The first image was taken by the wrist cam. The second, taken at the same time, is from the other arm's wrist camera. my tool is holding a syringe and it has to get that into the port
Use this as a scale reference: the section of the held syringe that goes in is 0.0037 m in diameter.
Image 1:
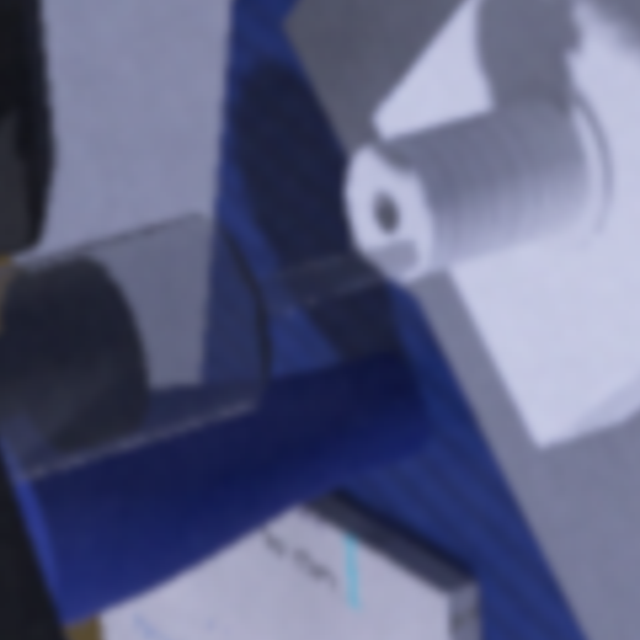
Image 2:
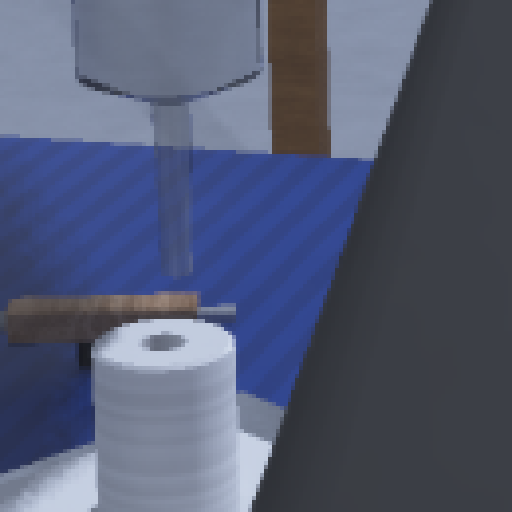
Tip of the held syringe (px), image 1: (410, 254)
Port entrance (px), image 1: (385, 212)
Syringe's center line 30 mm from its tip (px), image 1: (120, 340)
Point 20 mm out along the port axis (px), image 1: (203, 264)
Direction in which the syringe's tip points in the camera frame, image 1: [0.92, -0.27, 0.29]
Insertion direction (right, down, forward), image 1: [0.92, -0.27, 0.29]
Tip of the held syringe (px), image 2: (177, 271)
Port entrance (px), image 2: (163, 341)
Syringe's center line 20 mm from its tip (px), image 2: (169, 74)
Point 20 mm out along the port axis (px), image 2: (155, 139)
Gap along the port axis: 3.8 mm
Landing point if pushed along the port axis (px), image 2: (178, 308)
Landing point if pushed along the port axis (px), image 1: (445, 244)

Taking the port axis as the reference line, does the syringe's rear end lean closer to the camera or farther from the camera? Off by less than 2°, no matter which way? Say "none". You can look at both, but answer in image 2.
none

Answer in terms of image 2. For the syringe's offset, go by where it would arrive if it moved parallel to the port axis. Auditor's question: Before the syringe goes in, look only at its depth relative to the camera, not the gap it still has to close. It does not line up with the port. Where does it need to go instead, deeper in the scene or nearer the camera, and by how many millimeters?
Nearer the camera, 9.2 mm

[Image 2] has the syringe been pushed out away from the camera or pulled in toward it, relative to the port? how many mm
pushed out away from the camera, 9.2 mm
